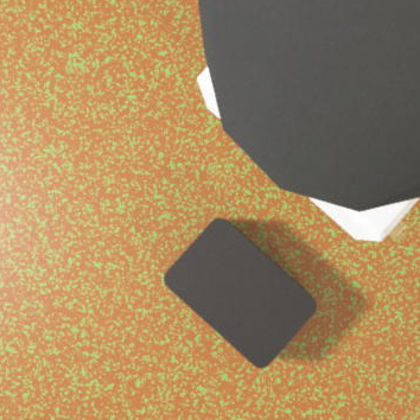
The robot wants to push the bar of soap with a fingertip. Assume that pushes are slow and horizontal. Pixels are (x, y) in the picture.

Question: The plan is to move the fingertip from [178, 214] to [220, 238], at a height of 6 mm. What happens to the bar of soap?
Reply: It slides, and turns clockwise by about 5° (seen from above).
